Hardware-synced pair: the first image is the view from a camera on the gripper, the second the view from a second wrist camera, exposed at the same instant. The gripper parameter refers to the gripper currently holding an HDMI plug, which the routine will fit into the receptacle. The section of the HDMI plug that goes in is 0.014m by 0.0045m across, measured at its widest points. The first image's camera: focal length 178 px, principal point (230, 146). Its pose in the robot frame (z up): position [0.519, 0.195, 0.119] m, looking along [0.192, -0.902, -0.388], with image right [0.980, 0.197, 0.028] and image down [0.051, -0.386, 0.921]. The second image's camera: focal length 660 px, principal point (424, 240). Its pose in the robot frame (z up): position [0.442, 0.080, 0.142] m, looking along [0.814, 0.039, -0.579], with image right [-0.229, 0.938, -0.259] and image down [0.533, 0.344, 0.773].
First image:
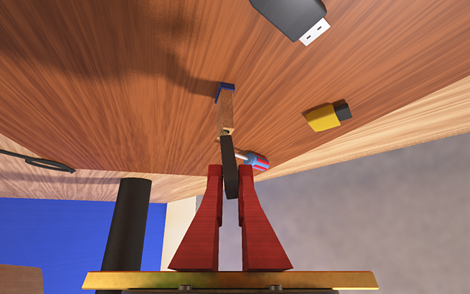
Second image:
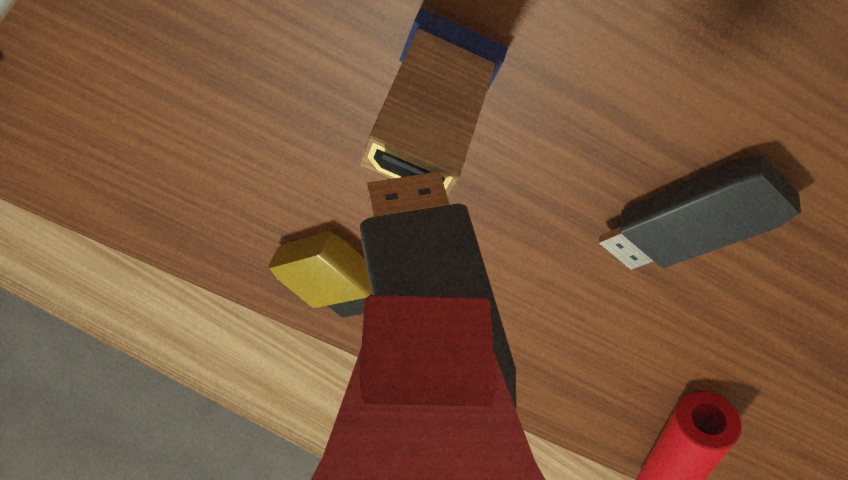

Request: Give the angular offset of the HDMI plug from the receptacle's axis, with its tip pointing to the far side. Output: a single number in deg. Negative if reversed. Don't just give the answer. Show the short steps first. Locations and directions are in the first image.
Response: If it were straight, the HDMI plug would be seen about 65° from end-on
It's seen about 37° from end-on
Its back end leans 65 - 37 = 28° to the near side, so its tip points to the far side
=> +28
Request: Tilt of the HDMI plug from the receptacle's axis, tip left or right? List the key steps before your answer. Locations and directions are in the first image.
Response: Tip at (225, 138)
30 mm back along its center line: (229, 167)
If it were straight, that would be at (225, 178)
The difference has a component of 3.3 px right
At about 1.55 px/mm, that's 3.3 / 1.55 = 2.1 mm
Its back end leans asin(2.1 / 30) = 4° that way, so its tip points left
=> left
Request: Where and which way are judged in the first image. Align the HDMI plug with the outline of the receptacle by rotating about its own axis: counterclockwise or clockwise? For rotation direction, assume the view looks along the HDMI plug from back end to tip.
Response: clockwise
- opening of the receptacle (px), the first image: (225, 134)
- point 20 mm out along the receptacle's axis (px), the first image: (225, 159)
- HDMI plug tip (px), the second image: (403, 183)
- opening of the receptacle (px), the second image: (408, 170)
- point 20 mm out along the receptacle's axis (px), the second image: (377, 251)
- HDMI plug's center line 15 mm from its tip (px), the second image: (420, 249)
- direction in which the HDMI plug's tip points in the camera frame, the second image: [-0.21, -0.84, 0.50]
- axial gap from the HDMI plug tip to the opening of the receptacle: 3.3 mm
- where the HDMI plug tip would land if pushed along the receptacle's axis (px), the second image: (408, 170)
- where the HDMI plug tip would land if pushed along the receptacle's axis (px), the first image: (225, 134)
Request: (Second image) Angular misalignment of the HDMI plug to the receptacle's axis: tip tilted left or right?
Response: left
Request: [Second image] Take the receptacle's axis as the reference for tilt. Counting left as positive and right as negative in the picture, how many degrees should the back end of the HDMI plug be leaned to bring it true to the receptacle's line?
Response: 28°
